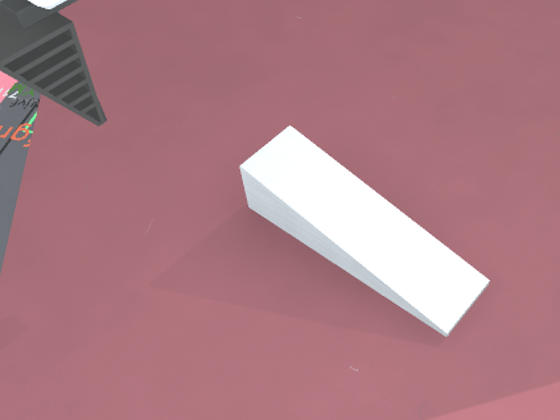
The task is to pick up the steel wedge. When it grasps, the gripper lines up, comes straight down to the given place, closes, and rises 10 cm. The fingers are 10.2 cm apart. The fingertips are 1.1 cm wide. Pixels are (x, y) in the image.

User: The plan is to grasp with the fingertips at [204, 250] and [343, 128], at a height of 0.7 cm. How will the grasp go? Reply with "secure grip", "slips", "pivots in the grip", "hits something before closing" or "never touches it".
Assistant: secure grip
